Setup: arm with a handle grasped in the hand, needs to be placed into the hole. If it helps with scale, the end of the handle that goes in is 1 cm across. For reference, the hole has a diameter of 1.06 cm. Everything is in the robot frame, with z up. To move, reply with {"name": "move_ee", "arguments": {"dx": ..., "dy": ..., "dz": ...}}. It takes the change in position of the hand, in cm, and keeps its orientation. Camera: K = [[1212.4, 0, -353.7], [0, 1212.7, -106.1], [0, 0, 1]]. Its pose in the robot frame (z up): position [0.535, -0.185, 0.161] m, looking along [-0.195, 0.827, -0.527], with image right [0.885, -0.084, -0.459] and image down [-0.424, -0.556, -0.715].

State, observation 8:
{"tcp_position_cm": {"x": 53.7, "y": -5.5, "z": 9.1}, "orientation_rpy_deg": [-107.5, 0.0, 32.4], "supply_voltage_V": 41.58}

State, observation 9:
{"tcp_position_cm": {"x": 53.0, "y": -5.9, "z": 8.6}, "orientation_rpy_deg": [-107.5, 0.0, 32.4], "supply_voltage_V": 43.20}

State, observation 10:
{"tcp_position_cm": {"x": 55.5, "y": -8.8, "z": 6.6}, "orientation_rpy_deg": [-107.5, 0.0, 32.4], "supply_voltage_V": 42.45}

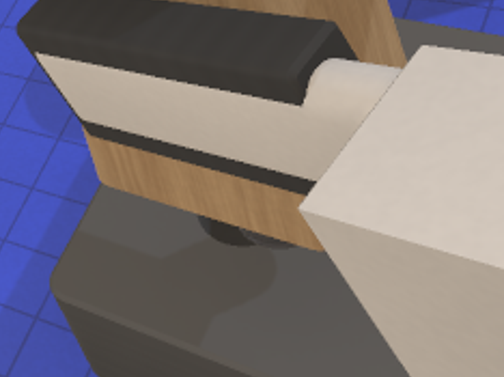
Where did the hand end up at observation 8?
{"x": 53.7, "y": -5.5, "z": 9.1}
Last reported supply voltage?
42.45 V
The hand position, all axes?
{"x": 55.5, "y": -8.8, "z": 6.6}
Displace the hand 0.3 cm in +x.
{"name": "move_ee", "arguments": {"dx": 0.3, "dy": 0.0, "dz": 0.0}}
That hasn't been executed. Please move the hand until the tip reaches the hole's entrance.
{"name": "move_ee", "arguments": {"dx": -0.3, "dy": 0.6, "dz": -0.6}}
